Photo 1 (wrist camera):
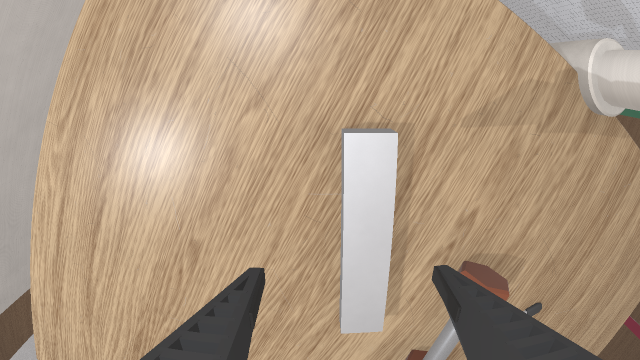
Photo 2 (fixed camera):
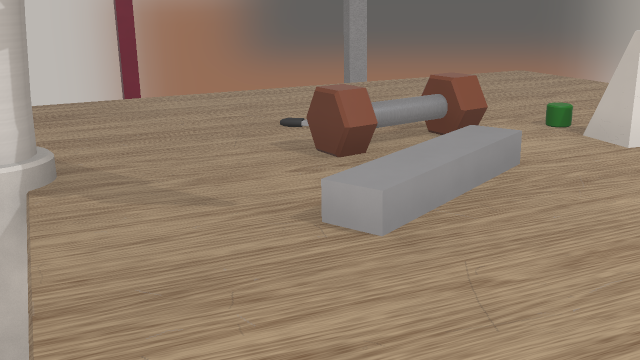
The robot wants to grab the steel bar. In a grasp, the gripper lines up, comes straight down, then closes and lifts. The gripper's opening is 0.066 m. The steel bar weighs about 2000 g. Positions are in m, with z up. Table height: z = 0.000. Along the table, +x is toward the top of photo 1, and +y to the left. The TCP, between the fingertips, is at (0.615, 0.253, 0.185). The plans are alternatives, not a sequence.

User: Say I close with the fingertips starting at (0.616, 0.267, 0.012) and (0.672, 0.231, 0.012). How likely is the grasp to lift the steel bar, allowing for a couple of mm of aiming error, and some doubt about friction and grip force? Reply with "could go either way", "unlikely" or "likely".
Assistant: unlikely

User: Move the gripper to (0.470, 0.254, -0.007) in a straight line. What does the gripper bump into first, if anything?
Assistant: The steel bar

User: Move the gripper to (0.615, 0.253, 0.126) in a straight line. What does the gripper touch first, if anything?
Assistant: Nothing

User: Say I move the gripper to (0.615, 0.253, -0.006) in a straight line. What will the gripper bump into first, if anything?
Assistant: The steel bar

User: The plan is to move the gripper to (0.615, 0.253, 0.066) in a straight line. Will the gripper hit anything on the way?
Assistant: No
